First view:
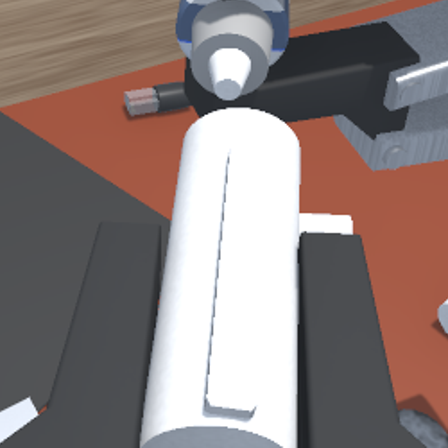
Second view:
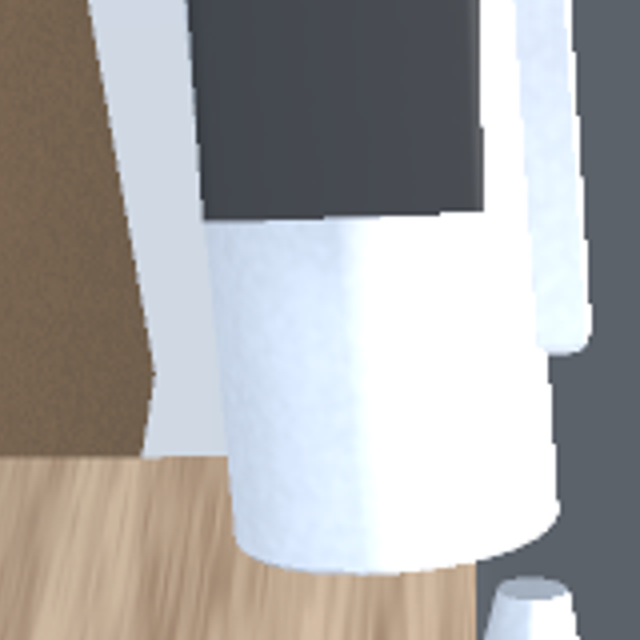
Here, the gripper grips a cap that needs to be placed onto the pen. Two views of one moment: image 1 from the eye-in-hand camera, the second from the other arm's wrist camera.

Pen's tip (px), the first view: (227, 89)
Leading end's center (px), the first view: (241, 149)
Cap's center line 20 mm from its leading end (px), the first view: (232, 262)
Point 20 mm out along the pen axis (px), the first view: (219, 184)
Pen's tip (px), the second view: (532, 589)
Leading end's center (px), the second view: (397, 526)
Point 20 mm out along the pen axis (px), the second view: (544, 227)
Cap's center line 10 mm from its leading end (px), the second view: (382, 342)
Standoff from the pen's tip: 4.2 mm
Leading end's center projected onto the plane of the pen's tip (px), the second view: (395, 602)
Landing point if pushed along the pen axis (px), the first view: (242, 130)

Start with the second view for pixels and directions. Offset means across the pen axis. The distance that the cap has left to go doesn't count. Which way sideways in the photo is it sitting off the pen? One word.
left

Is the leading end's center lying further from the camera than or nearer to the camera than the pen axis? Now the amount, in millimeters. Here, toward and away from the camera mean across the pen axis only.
Nearer, 2.8 mm

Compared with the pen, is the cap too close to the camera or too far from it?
Too close

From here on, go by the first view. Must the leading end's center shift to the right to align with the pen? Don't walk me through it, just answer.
No

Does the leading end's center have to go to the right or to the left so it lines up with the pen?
Left

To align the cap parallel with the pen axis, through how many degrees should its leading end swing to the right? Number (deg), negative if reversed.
-0.9
